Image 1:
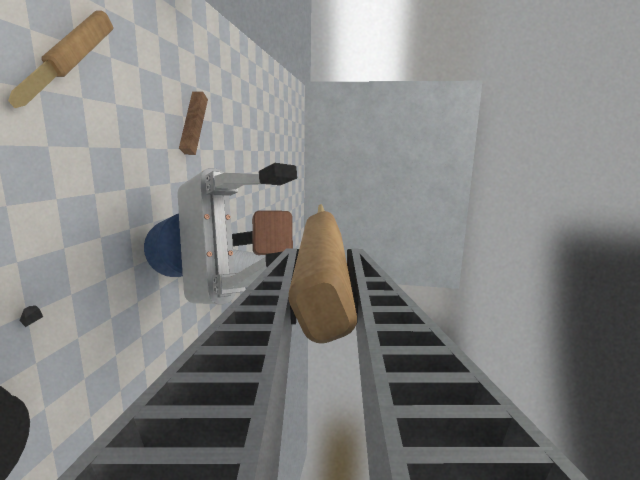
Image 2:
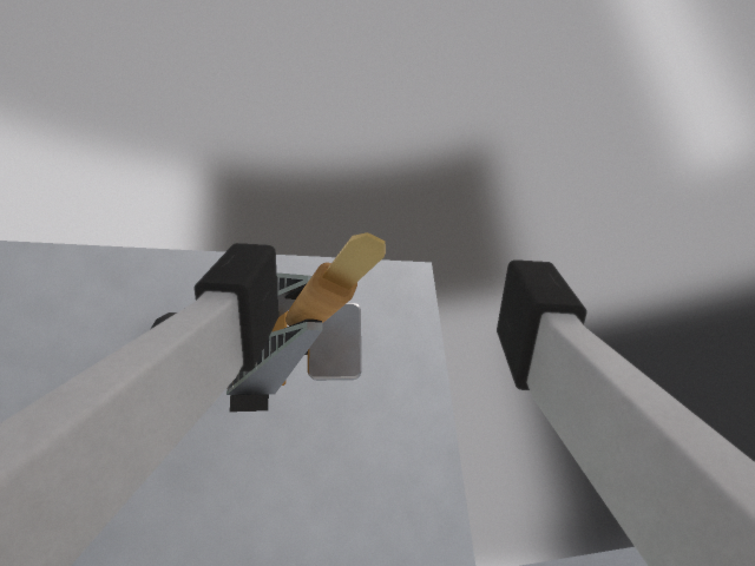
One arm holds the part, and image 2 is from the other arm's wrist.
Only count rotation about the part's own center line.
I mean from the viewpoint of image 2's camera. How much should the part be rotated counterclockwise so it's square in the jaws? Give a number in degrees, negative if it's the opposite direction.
+23
